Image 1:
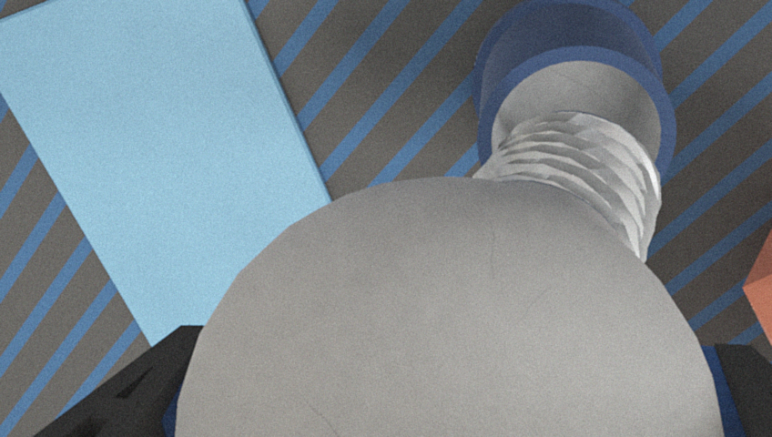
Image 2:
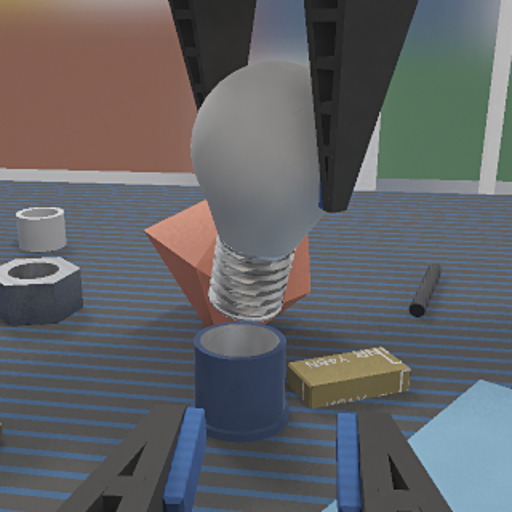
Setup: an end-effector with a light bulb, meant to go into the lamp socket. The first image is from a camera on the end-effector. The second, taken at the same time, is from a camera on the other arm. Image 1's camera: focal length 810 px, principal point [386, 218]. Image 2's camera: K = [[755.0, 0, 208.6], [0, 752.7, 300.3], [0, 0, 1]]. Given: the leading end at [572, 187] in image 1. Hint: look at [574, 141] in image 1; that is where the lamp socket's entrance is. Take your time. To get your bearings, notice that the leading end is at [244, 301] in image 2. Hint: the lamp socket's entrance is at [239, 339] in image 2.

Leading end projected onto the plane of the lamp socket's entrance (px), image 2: [244, 340]
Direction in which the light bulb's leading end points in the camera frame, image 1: [0.40, -0.45, 0.80]
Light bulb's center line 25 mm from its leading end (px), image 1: [529, 271]
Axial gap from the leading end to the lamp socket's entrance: 14.5 mm
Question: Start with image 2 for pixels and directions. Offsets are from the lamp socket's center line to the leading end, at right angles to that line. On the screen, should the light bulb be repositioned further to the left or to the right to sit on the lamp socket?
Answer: It should be repositioned further to the left.
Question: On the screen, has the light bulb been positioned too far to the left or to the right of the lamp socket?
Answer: It has been positioned too far to the right.
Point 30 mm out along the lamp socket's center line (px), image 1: [589, 229]
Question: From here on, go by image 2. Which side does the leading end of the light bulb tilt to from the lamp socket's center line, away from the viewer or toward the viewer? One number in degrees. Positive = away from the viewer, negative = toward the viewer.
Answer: 13.5
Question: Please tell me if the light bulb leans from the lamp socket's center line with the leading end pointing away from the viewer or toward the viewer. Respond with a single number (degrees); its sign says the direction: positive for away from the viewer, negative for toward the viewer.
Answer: 13.5
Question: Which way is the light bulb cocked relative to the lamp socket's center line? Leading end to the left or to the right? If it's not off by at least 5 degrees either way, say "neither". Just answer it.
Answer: Left
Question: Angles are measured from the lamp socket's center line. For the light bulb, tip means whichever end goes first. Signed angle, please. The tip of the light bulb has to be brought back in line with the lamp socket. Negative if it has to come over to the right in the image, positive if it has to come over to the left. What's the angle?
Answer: -8.7°
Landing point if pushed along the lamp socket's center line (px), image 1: [567, 148]
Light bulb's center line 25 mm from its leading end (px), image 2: [257, 238]
